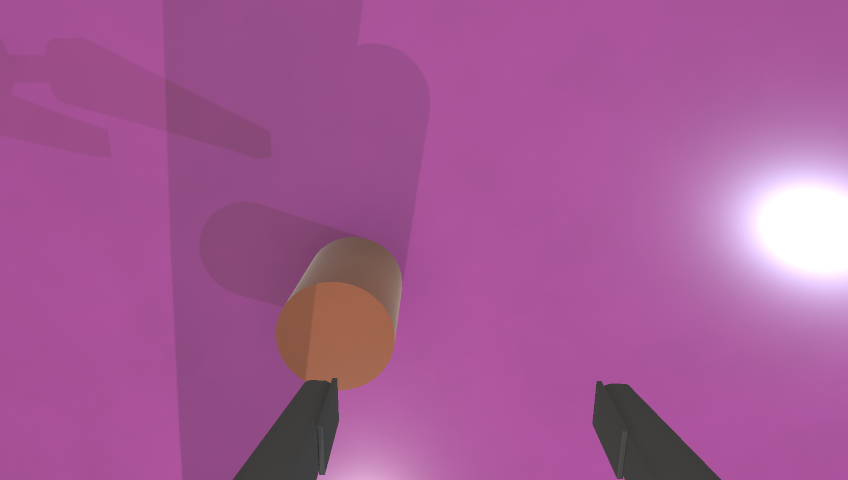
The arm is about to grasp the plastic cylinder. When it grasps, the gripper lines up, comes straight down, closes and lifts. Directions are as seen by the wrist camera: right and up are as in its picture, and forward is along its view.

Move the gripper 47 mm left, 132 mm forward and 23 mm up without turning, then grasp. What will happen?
It's held firmly, and lifts cleanly.

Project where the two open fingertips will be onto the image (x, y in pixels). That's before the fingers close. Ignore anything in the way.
(282, 278) and (420, 280)

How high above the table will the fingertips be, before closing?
28 mm

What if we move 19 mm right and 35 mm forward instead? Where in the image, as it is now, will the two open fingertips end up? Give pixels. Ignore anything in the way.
(413, 369) and (621, 372)
